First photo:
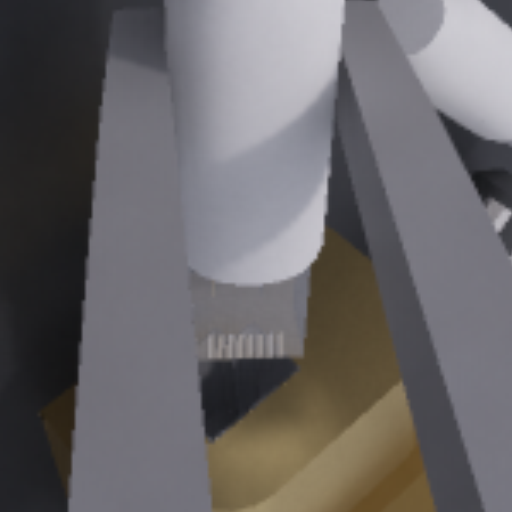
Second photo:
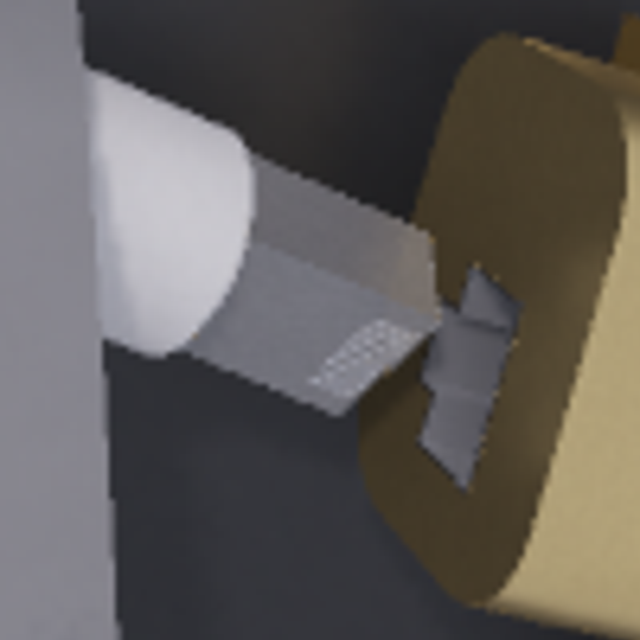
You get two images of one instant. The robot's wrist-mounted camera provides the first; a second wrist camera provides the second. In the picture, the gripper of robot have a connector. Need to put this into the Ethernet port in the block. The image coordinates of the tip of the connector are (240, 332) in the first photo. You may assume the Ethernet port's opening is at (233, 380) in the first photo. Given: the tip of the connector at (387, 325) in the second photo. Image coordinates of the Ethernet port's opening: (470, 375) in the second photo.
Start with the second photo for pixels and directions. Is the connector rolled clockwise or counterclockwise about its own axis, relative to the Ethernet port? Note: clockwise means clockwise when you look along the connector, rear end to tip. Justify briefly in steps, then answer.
Across its tip, its midline runs from (380, 267) to (393, 386)
Matched to the Ethernet port, that would run from (360, 299) to (415, 353)
So it's rolled about 36° clockwise
=> Clockwise
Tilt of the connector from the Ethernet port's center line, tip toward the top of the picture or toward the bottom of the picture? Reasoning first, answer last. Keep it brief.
Tip at (387, 325)
20 mm back along its center line: (130, 215)
If it were straight, that would be at (117, 253)
The difference has a component of 40.3 px toward the top of the picture
At about 16.79 px/mm, that's 40.3 / 16.79 = 2.4 mm
Its rear end leans asin(2.4 / 20) = 7° that way, so its tip points toward the bottom of the picture
=> Down
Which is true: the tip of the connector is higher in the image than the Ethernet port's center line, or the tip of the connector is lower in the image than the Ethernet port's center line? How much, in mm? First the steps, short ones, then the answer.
Tip at (387, 325), Ethernet port at (470, 375)
Gap along the axis ≈ 7.0 mm
Pushed straight in, it lands at (477, 349)
Its miss has a component of 27.2 px toward the top of the picture
Scale that way ≈ 16.24 px/mm
Offset = 27.2 / 16.24 = 1.7 mm
=> Higher, 1.7 mm
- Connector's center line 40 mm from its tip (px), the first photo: (252, 23)
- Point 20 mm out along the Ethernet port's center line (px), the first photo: (218, 265)
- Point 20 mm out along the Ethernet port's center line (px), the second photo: (205, 306)
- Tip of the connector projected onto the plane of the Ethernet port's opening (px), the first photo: (245, 370)
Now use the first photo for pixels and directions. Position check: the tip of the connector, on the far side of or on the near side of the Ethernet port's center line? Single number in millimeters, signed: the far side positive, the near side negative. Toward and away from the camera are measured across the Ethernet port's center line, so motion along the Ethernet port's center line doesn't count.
1.0
